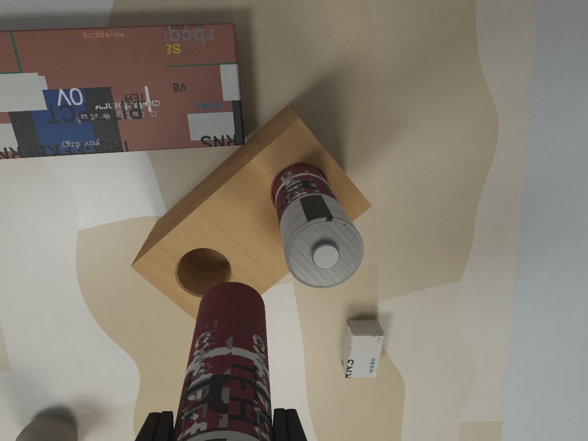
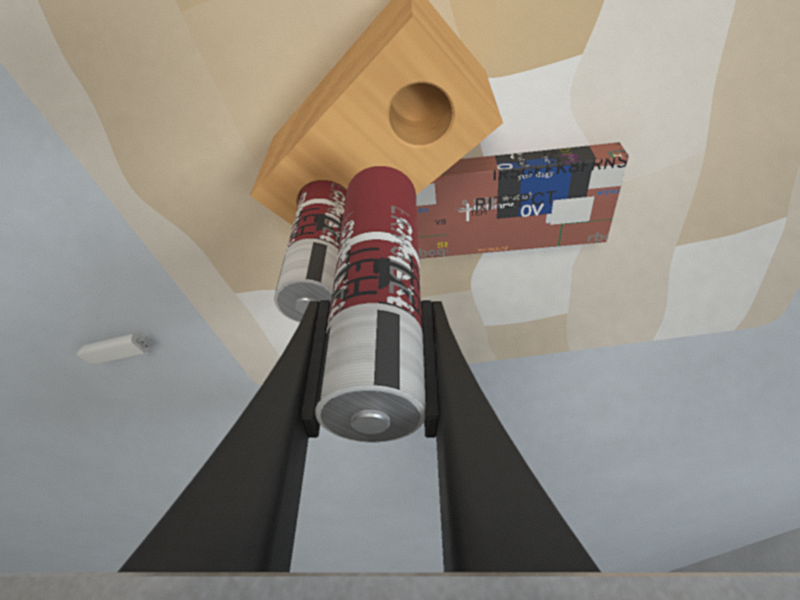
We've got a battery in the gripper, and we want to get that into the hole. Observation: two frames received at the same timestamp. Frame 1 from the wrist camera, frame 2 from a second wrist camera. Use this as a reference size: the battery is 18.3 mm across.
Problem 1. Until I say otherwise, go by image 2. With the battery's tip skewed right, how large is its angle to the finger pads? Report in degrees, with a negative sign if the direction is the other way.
0
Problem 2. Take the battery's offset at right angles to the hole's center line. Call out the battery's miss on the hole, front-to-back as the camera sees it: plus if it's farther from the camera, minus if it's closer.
+6 mm
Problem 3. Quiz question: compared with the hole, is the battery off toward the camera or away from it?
Away from it
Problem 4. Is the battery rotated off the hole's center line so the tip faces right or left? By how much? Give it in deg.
0°
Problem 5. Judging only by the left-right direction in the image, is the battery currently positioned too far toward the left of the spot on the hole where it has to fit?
Yes
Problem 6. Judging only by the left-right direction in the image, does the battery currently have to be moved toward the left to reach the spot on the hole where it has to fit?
No
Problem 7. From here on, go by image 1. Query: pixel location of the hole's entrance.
[204, 272]
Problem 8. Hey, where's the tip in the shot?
[232, 309]
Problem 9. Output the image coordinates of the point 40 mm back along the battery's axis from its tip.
[223, 432]
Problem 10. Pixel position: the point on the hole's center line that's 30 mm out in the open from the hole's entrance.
[193, 324]
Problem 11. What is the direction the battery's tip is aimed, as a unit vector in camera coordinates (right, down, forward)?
[-0.10, -0.37, 0.92]
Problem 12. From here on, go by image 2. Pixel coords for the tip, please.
[381, 196]
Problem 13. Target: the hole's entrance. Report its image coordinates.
[420, 116]
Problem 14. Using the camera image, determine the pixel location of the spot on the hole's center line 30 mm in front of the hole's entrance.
[424, 168]
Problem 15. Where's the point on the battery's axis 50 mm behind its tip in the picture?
[374, 346]
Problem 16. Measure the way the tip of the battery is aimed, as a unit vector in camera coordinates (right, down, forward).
[0.00, -0.72, 0.69]
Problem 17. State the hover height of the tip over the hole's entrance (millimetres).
32 mm
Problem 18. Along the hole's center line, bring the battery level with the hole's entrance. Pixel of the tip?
[384, 137]
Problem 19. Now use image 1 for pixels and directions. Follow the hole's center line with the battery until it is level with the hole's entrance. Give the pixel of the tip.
[235, 257]
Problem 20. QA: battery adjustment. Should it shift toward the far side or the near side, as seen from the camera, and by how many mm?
Far side, 8 mm
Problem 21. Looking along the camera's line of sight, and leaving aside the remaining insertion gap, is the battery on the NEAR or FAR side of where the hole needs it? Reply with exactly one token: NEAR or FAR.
NEAR
